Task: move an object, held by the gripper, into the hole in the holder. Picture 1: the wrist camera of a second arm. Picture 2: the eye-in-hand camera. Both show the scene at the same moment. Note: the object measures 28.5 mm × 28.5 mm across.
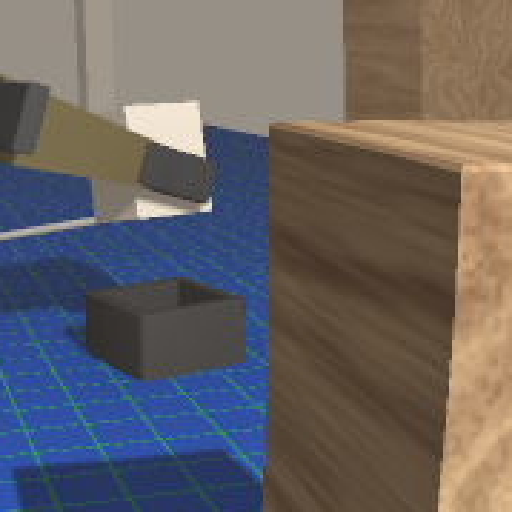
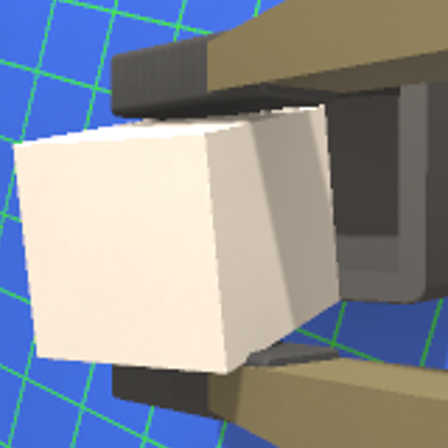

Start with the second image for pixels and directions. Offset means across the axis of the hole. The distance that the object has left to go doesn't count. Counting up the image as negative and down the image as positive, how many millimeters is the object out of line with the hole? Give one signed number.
+4.7 mm
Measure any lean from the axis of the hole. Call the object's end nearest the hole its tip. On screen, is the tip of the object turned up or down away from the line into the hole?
up
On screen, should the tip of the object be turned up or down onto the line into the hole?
down
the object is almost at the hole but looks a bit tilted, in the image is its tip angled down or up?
its tip is angled up.
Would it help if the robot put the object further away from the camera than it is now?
Yes
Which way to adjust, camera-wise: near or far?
Far.
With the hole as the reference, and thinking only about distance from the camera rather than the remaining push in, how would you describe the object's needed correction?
Further from the camera
